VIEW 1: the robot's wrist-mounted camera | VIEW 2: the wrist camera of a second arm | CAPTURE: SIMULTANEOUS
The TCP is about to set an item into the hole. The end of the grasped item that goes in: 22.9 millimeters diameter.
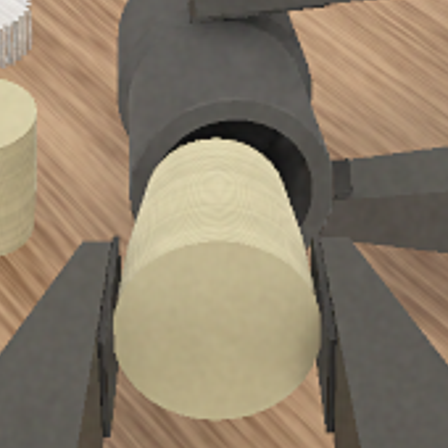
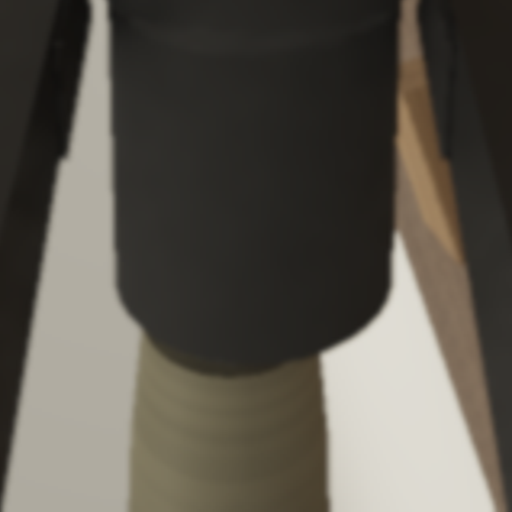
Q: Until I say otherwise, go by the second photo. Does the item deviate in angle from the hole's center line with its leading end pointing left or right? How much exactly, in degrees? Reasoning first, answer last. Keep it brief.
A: Leading end at (230, 314)
20 mm back along its center line: (229, 457)
If it were straight, that would be at (231, 465)
The difference has a component of 1.5 px left
At about 8.68 px/mm, that's 1.5 / 8.68 = 0.2 mm
Its rear end leans asin(0.2 / 20) = 1° that way, so its leading end points right
=> right, 1 deg
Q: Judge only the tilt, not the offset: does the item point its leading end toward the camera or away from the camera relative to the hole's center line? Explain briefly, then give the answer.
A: Leading end at (230, 314)
20 mm back along its center line: (229, 457)
If it were straight, that would be at (231, 465)
The difference has a component of 7.9 px away from the camera
At about 6.35 px/mm, that's 7.9 / 6.35 = 1.2 mm
Its rear end leans asin(1.2 / 20) = 3° that way, so its leading end points toward the camera
=> toward
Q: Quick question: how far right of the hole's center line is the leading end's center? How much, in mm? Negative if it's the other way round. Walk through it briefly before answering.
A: Leading end at (230, 314), hole at (254, 274)
Gap along the axis ≈ 7.0 mm
Pushed straight in, it lands at (230, 259)
Its miss has a component of 24.2 px left
Scale that way ≈ 9.15 px/mm
Offset = 24.2 / 9.15 = 2.6 mm
=> -2.6
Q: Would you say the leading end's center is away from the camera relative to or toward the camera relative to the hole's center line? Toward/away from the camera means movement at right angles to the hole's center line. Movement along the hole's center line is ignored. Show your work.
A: The second photo: leading end at (230, 314), hole at (254, 274)
The first photo: leading end at (215, 202), hole at (233, 193)
Let g be the gap along the axis, d the offset away from the second photo's camera, and s the offset to the right in the second photo
s ≈ -2.6 mm
In the second photo it looks 4.2 mm out along the axis: 0.82 g - 0.57 d - 0.01 s = 4.2
In the first photo it looks -2.7 mm across the axis (right is positive): -1.0 d - 0.03 s = -2.7
Solving: g = 7.0 mm, d = 2.8 mm
=> away
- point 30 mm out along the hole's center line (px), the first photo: (253, 304)
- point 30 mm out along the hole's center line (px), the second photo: (254, 505)
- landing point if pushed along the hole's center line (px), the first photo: (212, 180)
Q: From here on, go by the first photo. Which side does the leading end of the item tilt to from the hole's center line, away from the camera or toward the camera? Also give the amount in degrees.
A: away, 1 deg
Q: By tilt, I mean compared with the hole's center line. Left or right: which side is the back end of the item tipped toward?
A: Left
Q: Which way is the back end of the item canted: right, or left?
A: It's canted left.
